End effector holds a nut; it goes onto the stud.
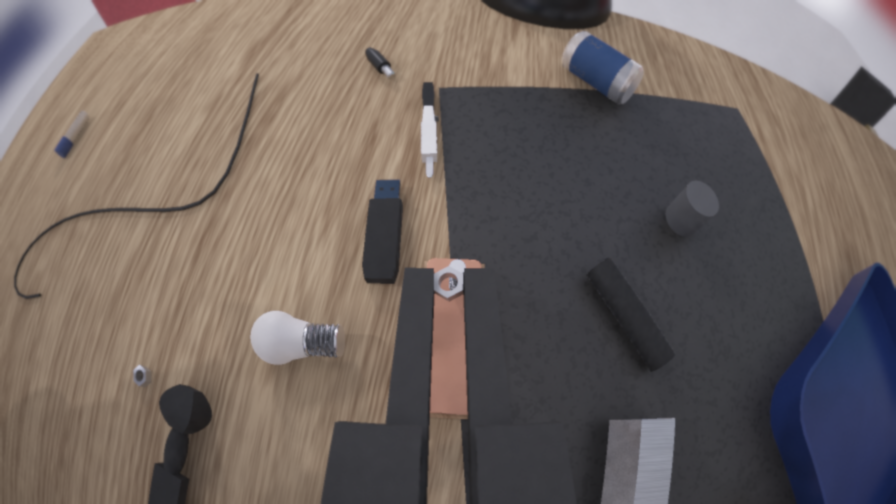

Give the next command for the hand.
Swing the nut's tail end 6 degrees right, pivoting on its leading end. Move the nut 2.3 mm right and 7.6 mm farther from the camera. Then push it straight on.
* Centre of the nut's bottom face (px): (449, 286)
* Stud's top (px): (457, 266)
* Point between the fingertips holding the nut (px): (449, 278)
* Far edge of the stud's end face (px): (457, 259)
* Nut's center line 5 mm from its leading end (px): (448, 281)
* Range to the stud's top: 13.3 cm
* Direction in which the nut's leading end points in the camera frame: [0.11, 0.40, 0.91]
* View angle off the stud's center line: 22 degrees
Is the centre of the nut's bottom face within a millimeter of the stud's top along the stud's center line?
Yes
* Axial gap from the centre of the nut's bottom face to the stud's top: 0.7 mm
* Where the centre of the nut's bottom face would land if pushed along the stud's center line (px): (449, 287)
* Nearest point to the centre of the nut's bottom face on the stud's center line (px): (457, 266)
